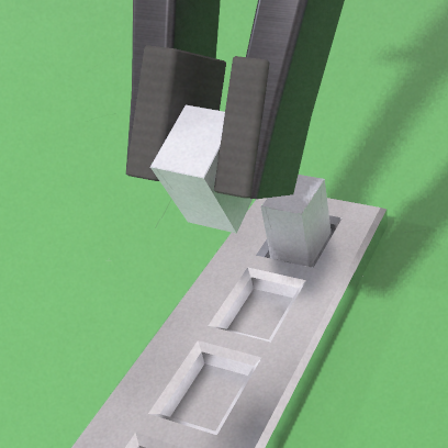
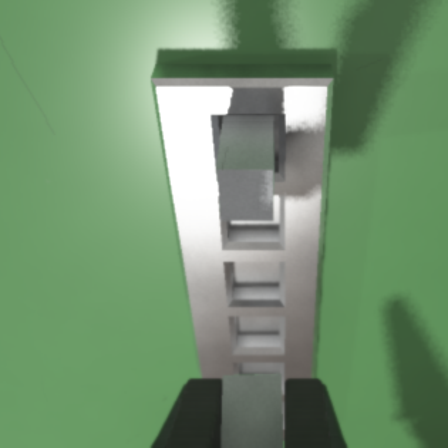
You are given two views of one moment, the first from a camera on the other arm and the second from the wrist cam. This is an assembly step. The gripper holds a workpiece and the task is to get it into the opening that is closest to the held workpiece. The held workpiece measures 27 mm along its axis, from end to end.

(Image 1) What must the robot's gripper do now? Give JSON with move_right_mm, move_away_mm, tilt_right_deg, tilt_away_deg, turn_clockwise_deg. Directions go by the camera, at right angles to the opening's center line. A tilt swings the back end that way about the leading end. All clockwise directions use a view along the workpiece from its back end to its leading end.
{"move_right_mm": 2.5, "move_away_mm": 6.7, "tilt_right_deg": 10, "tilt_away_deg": 17, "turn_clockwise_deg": 0}
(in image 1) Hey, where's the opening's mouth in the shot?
(258, 302)
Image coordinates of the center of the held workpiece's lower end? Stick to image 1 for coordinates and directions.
(227, 197)
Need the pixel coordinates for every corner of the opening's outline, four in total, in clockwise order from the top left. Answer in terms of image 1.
(250, 272), (298, 283), (267, 335), (216, 322)
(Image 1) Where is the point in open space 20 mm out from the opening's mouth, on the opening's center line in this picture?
(248, 254)
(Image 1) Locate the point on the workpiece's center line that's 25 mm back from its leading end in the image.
(196, 143)
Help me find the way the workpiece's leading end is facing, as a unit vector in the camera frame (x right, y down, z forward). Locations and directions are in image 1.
[0.15, 0.60, 0.78]
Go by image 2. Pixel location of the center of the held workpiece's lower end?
(253, 380)
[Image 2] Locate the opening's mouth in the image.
(252, 224)
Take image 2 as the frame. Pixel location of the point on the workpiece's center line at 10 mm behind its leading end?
(253, 424)
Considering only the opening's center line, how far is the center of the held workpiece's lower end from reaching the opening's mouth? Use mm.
47.5 mm
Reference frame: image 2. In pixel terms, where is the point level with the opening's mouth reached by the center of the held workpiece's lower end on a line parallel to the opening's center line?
(259, 238)
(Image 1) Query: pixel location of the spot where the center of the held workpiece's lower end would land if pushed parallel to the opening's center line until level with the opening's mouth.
(253, 320)
